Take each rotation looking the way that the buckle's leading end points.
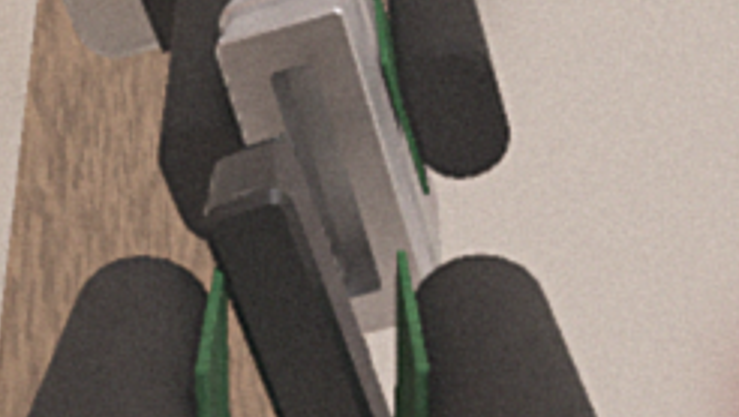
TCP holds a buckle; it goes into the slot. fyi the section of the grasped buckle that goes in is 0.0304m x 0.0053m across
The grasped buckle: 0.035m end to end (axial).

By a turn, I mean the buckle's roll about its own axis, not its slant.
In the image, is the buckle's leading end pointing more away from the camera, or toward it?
Away
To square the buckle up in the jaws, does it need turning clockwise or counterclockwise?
Clockwise
